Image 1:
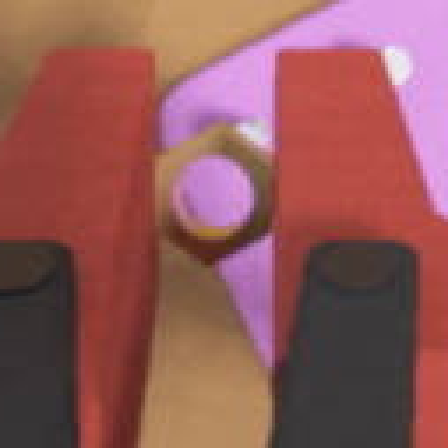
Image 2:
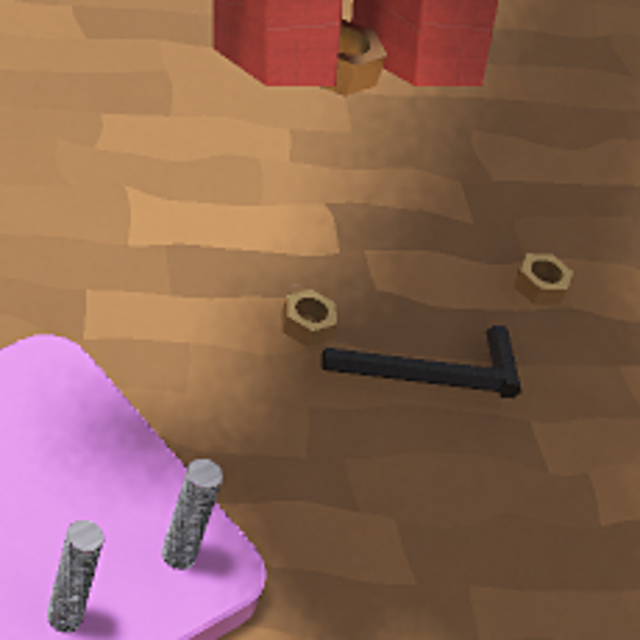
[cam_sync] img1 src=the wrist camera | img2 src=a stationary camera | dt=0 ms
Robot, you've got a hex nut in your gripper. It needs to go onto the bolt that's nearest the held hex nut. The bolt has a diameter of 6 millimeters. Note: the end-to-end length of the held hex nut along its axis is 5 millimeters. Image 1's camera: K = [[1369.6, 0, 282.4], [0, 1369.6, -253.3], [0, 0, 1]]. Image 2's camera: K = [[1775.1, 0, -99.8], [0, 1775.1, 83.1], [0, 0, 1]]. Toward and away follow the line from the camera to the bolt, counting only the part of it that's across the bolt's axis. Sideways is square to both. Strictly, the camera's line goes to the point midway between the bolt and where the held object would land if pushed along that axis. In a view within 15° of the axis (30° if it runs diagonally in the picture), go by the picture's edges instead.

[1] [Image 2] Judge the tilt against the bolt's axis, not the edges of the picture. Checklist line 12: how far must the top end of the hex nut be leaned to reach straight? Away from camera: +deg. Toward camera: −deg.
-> -6.7°
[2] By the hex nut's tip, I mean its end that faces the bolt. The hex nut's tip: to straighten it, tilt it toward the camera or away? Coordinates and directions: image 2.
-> Away, by 6.7°.
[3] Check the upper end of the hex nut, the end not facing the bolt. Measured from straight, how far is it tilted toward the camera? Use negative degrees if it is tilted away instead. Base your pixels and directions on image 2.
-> -6.7°
